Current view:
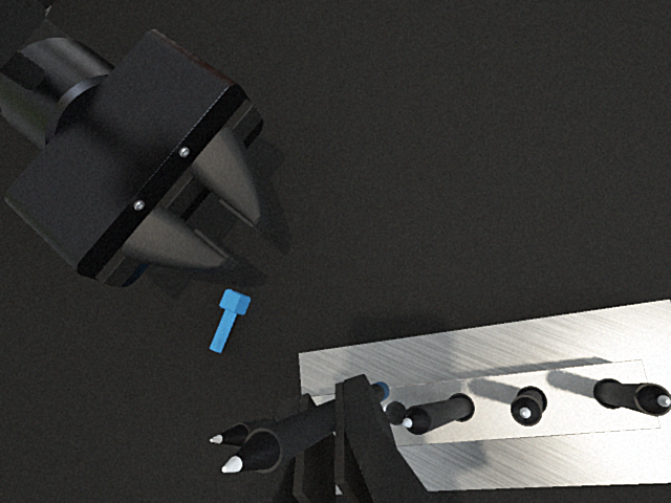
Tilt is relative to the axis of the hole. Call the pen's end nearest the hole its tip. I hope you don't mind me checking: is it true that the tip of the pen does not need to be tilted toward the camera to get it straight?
No

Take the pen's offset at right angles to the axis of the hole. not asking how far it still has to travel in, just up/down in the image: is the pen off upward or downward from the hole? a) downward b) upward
b

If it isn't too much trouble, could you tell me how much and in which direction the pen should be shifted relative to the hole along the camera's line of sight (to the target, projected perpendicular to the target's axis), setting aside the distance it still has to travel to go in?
0.9 mm toward the camera

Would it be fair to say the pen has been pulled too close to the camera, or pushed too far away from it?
pushed

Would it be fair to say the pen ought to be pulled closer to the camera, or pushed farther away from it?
pulled

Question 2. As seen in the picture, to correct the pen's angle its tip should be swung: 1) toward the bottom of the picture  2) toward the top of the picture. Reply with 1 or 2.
1

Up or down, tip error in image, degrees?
Up 5°
